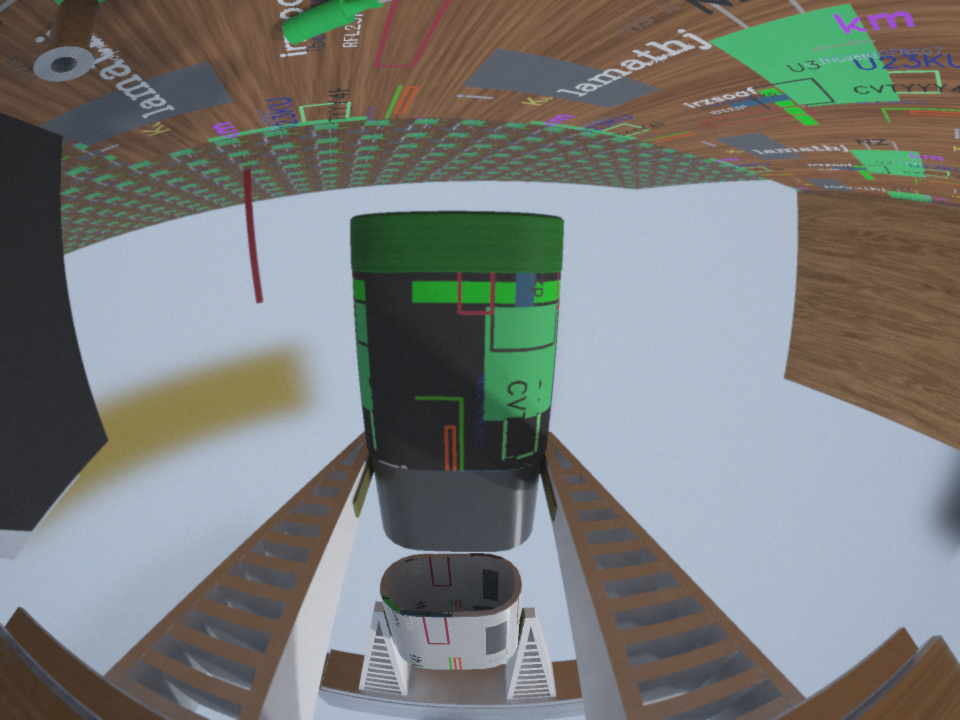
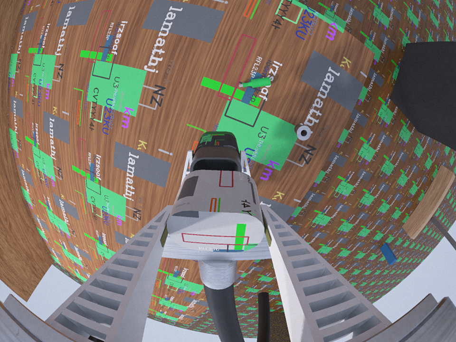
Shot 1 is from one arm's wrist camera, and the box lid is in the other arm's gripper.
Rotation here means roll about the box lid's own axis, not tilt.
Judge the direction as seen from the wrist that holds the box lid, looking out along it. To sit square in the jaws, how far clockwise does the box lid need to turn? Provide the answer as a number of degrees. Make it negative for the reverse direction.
-2
